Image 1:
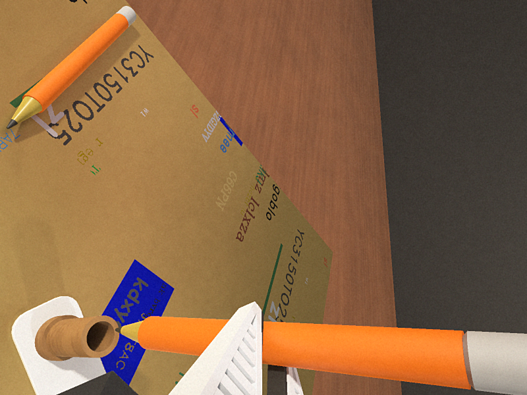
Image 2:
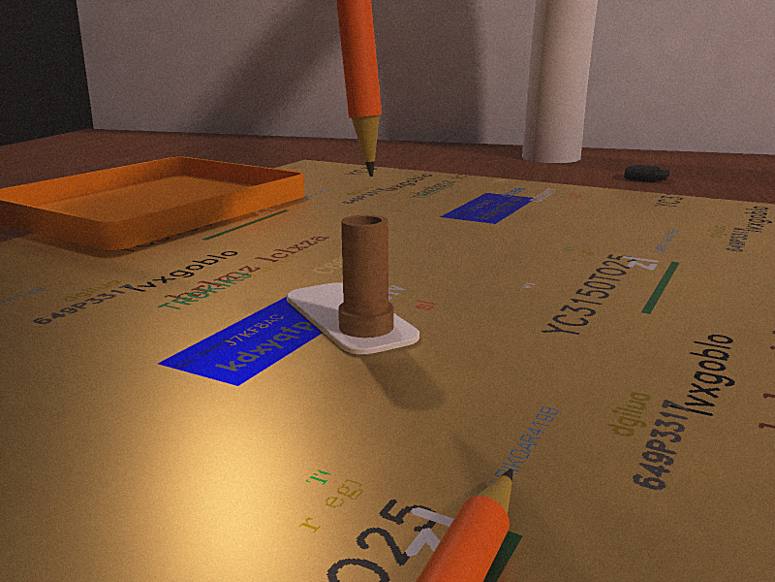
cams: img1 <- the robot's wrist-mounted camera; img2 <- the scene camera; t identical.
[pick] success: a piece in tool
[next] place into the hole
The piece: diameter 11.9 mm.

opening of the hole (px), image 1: (100, 336)
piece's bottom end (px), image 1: (116, 329)
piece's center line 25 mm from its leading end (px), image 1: (156, 333)
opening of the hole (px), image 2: (364, 220)
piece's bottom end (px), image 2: (371, 176)
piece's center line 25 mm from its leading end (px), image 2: (364, 106)
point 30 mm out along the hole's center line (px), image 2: (363, 140)
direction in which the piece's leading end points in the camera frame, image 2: [0.10, 0.96, 0.26]
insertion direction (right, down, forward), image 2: [0.01, 0.94, 0.34]
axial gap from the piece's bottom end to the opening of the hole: 17.2 mm
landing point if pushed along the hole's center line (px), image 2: (371, 222)
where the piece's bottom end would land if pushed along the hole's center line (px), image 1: (95, 330)

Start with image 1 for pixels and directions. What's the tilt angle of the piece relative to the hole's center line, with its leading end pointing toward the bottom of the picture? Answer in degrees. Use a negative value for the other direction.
-4

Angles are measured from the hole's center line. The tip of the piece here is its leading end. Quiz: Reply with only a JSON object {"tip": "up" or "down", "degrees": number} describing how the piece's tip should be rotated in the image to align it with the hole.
{"tip": "down", "degrees": 4}

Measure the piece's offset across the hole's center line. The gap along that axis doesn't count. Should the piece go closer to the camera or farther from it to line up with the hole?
Farther

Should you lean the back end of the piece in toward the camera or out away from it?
toward

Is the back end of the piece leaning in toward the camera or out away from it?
away

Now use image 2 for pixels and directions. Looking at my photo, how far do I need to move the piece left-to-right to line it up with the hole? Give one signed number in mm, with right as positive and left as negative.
-2.7 mm

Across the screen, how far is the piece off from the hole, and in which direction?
2.7 mm to the right

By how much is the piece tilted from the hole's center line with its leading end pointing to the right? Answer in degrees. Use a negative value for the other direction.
5
